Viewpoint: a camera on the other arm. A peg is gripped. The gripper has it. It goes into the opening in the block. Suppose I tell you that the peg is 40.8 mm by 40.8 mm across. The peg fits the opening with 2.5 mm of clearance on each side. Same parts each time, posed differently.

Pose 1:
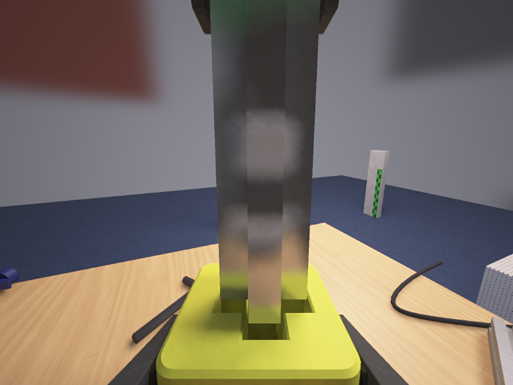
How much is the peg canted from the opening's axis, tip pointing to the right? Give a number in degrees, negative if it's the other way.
0
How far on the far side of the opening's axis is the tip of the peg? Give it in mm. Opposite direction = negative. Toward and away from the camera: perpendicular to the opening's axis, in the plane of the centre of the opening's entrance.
0.0
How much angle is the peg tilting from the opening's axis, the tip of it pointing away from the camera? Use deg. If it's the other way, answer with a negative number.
0
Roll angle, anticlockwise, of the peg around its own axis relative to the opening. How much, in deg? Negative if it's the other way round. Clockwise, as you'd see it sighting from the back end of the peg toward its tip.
0
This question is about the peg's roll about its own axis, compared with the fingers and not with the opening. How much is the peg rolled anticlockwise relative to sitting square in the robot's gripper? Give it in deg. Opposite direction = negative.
0
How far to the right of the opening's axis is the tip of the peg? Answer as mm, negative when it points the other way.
0.0
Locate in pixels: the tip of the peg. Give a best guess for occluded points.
[263, 292]
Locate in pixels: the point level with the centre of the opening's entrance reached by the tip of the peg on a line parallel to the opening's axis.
[263, 297]

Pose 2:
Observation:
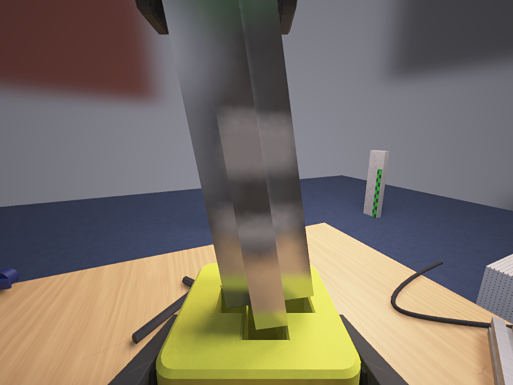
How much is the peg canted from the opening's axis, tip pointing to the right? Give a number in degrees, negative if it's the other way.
9
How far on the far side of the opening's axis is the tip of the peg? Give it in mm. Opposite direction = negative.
-1.8
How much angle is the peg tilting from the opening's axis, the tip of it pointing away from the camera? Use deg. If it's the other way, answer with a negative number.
1
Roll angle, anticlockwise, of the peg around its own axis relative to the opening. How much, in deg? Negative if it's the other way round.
0
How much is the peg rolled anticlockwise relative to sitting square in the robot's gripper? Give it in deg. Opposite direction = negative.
0
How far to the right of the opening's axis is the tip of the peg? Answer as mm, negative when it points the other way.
3.2
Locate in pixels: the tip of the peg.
[269, 294]
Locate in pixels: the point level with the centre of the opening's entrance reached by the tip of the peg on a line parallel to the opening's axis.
[269, 300]
